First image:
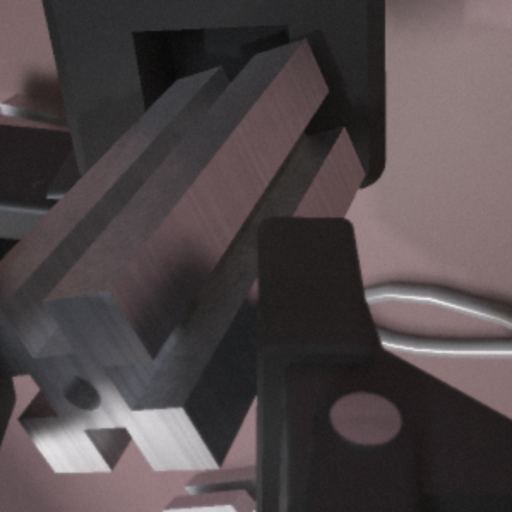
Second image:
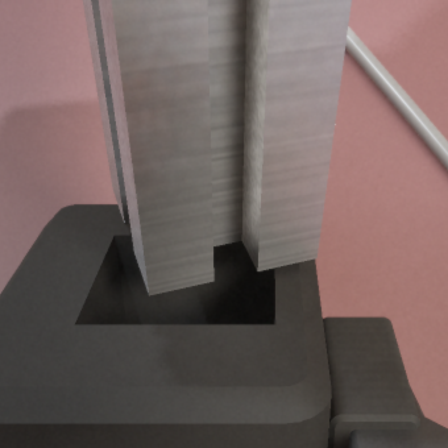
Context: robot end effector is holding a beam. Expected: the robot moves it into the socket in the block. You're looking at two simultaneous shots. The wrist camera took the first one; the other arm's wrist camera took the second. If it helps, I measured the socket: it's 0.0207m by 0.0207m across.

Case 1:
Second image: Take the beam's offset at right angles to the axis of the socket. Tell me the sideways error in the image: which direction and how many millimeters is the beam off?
Right, 3.3 mm
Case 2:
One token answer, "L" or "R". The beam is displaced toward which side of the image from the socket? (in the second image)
R
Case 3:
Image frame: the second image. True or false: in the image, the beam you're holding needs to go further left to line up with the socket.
True
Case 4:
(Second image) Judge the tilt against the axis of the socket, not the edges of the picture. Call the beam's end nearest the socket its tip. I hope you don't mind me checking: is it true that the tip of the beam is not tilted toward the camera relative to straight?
Yes
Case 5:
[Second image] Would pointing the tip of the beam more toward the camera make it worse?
No
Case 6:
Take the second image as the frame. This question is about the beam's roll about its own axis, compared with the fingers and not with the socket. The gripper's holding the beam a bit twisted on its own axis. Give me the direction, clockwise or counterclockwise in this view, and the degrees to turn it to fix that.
Clockwise, 27°
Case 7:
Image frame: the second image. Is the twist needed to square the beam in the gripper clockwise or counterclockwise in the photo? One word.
clockwise
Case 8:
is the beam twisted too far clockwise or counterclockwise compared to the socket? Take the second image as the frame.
counterclockwise
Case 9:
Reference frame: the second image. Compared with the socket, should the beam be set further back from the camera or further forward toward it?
Further forward
